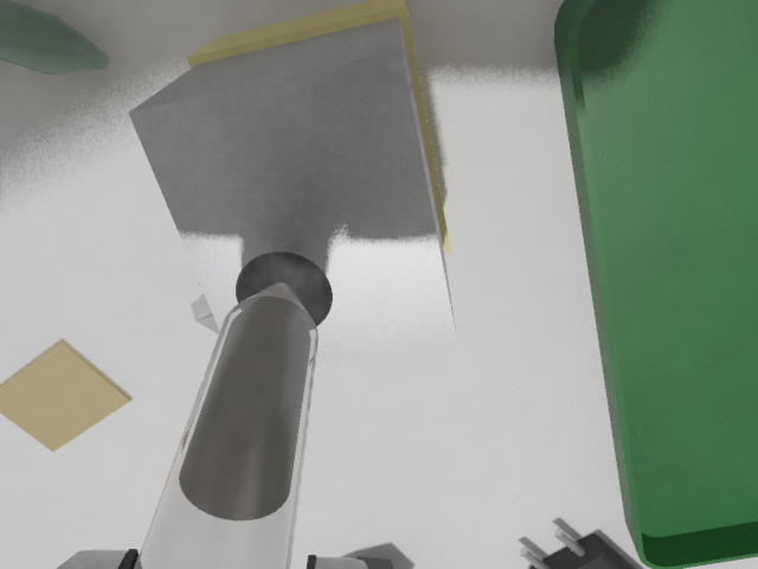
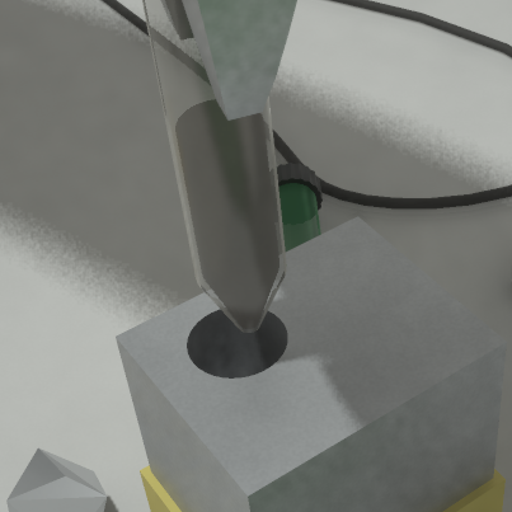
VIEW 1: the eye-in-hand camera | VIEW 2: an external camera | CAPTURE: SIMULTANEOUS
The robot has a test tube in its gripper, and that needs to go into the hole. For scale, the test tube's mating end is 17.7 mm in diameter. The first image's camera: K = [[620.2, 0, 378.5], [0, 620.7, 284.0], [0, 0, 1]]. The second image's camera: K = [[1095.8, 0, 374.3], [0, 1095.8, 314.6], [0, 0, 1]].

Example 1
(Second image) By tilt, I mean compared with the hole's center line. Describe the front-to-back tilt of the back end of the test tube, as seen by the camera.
Leaning toward the camera
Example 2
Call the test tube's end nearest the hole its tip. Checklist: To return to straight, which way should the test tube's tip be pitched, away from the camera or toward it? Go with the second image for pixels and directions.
The tip should be pitched 2° toward the camera.
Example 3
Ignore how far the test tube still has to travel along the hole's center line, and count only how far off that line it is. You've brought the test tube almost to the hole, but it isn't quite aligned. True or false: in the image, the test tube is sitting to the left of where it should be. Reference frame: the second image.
False
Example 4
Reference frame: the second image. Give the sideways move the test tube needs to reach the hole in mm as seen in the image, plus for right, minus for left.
-2.8 mm
